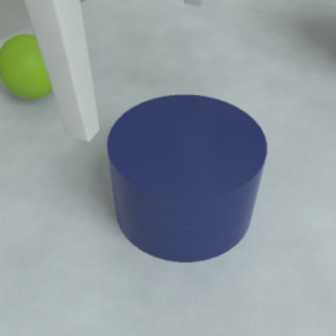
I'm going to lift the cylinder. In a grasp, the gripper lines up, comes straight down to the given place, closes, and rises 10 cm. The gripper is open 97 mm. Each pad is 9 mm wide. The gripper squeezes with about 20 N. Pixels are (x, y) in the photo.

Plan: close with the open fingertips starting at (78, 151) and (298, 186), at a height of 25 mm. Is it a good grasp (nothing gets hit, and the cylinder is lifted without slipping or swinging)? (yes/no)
yes
